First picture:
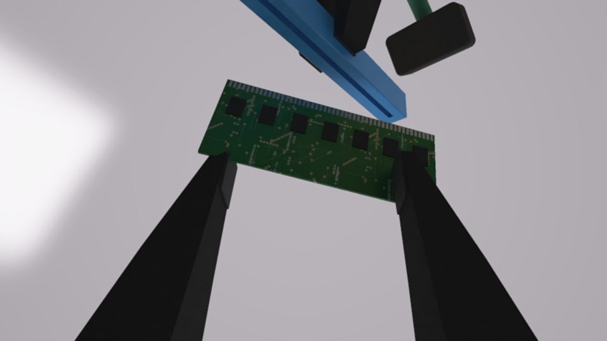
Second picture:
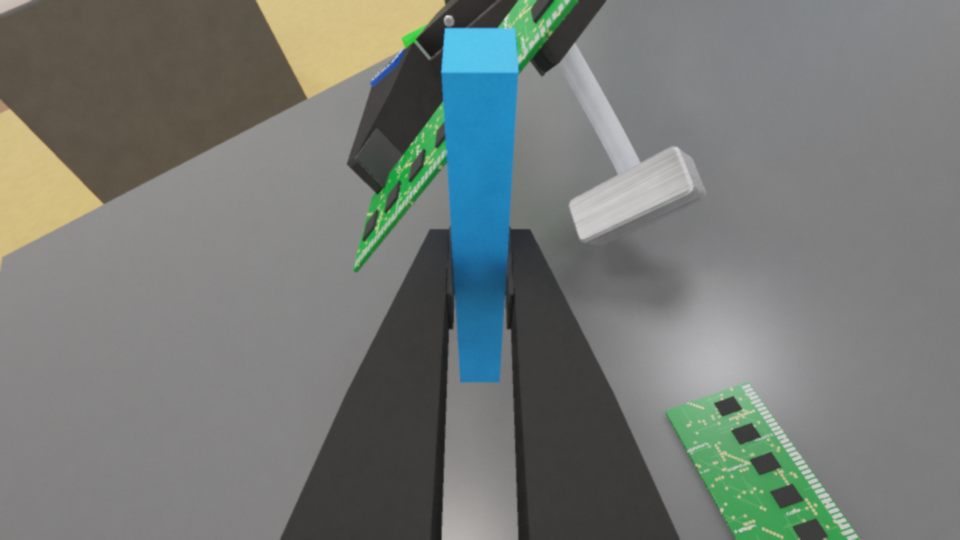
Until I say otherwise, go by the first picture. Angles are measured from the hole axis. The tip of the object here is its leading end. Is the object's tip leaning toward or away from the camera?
It's leaning away from the camera.

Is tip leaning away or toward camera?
away

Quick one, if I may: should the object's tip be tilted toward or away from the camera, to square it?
Toward

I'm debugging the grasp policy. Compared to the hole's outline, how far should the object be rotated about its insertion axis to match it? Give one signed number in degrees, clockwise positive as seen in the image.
37°

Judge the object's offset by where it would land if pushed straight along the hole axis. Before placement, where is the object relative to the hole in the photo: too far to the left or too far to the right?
It's too far to the right.

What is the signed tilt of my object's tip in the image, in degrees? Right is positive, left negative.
5°

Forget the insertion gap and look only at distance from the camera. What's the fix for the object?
Move it toward the camera.

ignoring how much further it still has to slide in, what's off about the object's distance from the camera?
it's too far

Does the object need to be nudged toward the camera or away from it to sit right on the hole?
Toward it

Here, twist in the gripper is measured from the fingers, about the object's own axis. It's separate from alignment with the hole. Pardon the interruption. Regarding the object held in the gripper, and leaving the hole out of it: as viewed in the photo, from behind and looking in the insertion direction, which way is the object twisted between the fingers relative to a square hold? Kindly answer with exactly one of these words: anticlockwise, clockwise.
clockwise

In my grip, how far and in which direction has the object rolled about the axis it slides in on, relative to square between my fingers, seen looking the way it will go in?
12° clockwise

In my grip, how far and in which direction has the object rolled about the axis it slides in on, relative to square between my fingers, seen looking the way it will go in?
12° clockwise
